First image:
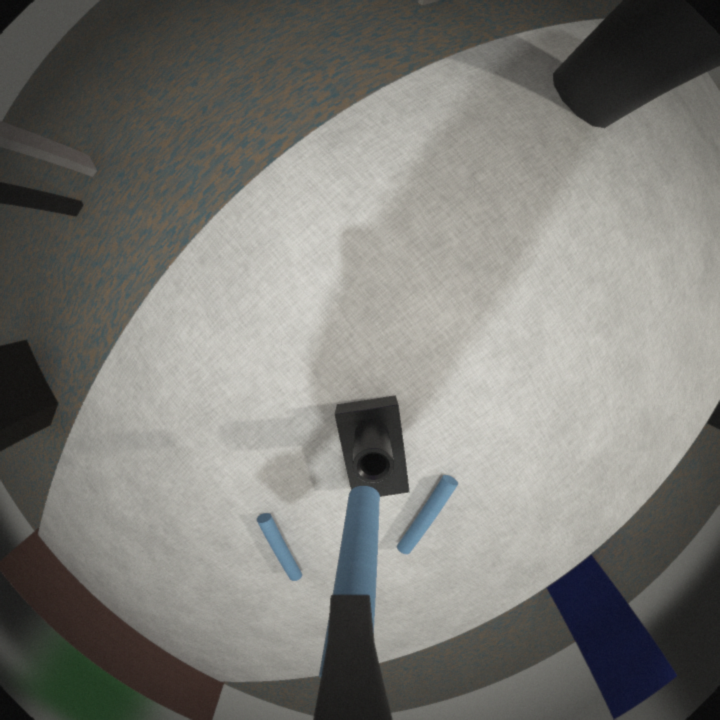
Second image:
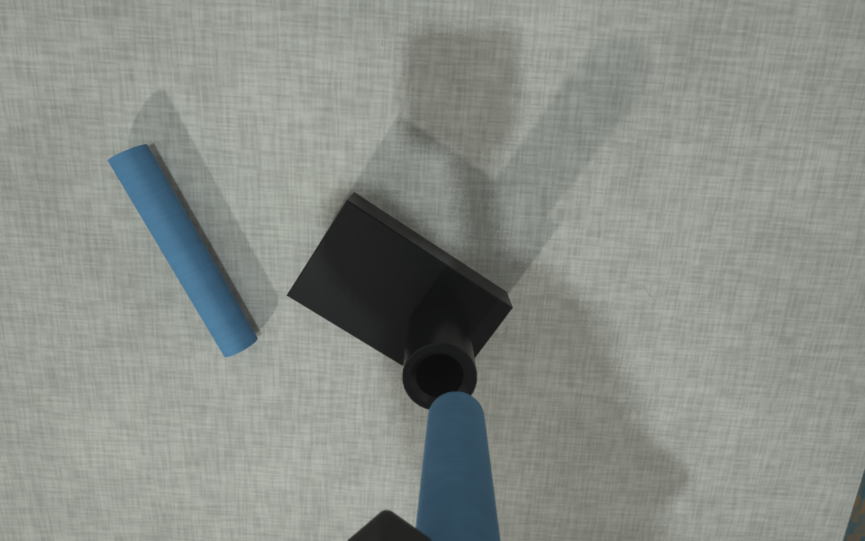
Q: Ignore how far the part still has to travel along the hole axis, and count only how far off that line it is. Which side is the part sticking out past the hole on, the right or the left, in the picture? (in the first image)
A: left
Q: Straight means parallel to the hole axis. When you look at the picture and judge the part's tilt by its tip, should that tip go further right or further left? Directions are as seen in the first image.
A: The tip should go further left.
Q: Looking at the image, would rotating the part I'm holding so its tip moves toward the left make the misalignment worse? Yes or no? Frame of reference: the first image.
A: No
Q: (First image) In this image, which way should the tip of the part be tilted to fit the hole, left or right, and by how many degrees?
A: Left, 4 degrees
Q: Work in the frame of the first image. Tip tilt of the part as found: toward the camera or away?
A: As found, the tip is tilted 6° toward the camera.
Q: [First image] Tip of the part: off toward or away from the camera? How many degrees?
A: Toward, 6°
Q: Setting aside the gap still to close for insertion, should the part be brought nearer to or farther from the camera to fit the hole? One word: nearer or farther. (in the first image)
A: farther
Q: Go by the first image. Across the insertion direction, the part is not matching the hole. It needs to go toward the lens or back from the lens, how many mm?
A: Back from the lens, 0.7 mm.
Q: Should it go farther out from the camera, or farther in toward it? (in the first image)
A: Farther out from the camera, 0.7 mm.
